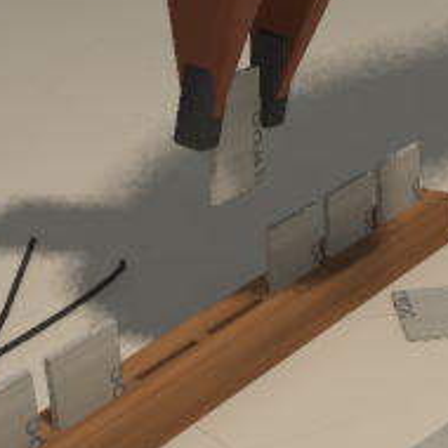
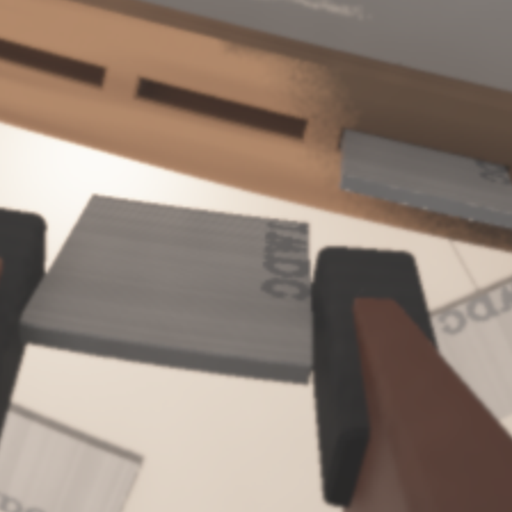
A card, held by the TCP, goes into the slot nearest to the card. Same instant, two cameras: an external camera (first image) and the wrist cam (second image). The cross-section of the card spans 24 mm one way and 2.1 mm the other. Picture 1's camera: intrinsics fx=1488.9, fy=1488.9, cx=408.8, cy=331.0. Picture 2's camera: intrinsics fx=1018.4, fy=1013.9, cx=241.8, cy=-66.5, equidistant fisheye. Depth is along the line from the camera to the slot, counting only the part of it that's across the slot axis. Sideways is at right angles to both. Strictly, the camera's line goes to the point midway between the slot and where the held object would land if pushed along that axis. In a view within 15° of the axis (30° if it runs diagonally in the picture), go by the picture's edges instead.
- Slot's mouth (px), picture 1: x=234, y=315
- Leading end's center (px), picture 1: x=238, y=192
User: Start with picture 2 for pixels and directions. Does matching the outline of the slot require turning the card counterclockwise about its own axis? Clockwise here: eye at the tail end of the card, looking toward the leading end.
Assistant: No
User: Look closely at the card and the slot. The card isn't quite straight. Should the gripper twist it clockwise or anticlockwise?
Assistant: clockwise
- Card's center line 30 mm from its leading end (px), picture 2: x=165, y=345
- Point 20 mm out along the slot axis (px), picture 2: x=200, y=148
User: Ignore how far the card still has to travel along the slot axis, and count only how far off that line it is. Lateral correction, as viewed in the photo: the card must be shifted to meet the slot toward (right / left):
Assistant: Left
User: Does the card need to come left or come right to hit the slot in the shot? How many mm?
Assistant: Left, 3 mm
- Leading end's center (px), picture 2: x=199, y=216
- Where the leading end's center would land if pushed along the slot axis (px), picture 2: x=236, y=130
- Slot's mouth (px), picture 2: x=221, y=109
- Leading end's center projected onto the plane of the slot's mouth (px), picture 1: x=248, y=313
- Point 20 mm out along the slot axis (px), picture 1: x=228, y=249
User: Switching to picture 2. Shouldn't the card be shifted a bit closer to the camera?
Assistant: Yes
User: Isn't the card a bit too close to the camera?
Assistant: No
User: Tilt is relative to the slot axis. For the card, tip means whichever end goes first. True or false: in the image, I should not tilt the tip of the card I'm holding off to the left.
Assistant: True
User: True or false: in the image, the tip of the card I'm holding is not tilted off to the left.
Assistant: False
